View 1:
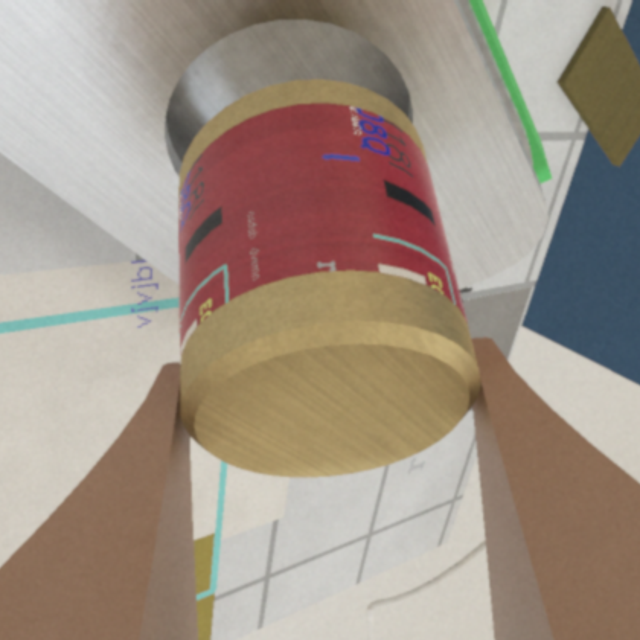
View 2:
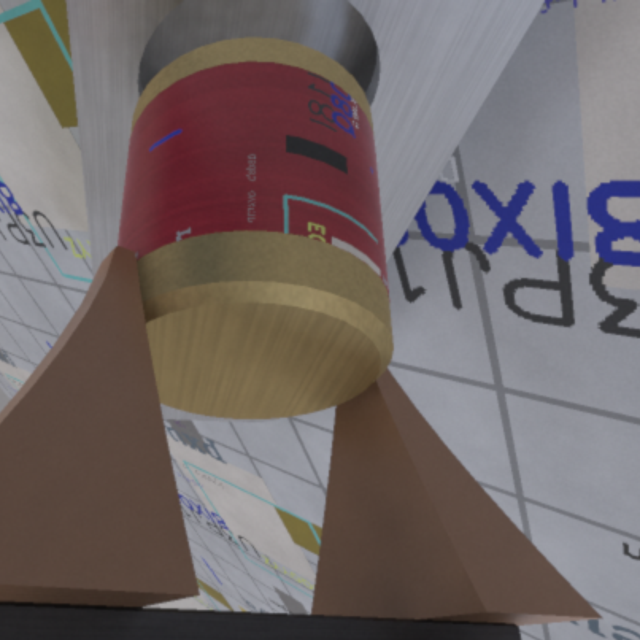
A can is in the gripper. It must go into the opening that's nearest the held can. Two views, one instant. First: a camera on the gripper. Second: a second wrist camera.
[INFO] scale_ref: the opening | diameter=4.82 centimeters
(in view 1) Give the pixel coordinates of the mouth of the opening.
[288, 141]

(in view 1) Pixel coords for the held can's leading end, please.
[301, 185]

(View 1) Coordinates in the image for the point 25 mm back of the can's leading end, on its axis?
[314, 291]

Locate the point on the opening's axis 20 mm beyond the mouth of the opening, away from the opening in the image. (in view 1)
[294, 219]

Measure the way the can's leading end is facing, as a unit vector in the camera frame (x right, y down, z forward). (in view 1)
[-0.07, -0.89, 0.45]

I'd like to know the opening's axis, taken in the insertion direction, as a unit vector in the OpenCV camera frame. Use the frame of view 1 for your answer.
[-0.04, -0.90, 0.43]

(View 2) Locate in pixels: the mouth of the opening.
[257, 91]

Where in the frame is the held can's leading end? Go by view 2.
[250, 136]

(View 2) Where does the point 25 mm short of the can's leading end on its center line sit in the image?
[249, 242]

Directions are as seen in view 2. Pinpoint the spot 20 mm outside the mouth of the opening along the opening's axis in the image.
[261, 168]

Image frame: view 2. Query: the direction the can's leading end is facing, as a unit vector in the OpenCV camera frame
[0.04, -0.91, 0.42]

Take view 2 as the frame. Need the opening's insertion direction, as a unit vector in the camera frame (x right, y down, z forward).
[0.00, -0.91, 0.42]

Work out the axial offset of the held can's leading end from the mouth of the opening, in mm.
13

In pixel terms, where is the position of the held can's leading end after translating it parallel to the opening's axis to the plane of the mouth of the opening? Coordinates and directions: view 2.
[248, 89]

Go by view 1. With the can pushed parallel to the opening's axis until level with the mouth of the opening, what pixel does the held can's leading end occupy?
[297, 137]

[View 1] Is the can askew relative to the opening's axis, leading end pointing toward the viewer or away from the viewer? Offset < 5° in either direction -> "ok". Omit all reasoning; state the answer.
ok

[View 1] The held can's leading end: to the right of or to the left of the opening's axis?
Right
